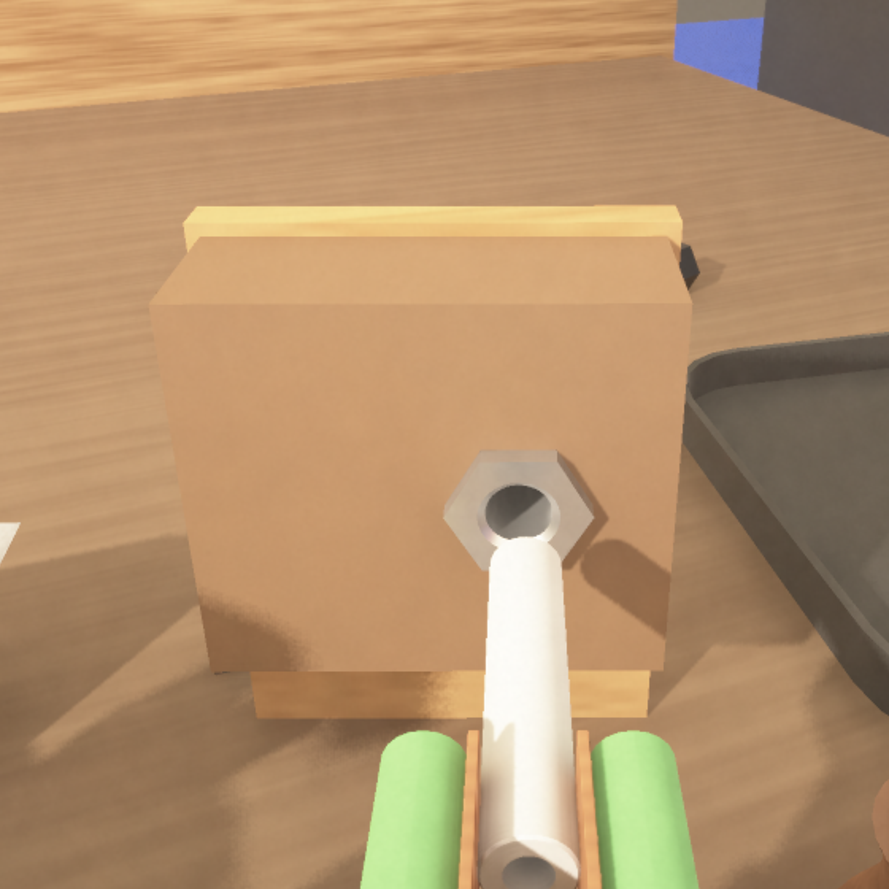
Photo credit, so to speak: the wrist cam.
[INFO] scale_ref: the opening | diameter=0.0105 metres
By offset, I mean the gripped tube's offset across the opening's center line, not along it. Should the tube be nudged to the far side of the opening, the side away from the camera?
Yes
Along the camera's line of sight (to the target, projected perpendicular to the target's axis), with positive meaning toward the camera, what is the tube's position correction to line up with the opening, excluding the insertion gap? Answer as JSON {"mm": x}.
{"mm": -1}
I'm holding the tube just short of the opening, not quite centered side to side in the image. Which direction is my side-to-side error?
Rightward.
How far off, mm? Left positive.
-1 mm
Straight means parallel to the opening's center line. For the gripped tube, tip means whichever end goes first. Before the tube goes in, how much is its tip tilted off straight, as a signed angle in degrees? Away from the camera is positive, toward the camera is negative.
+3°
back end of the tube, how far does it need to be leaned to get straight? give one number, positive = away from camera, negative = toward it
+3°
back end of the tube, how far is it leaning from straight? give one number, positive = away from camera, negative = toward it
-3°
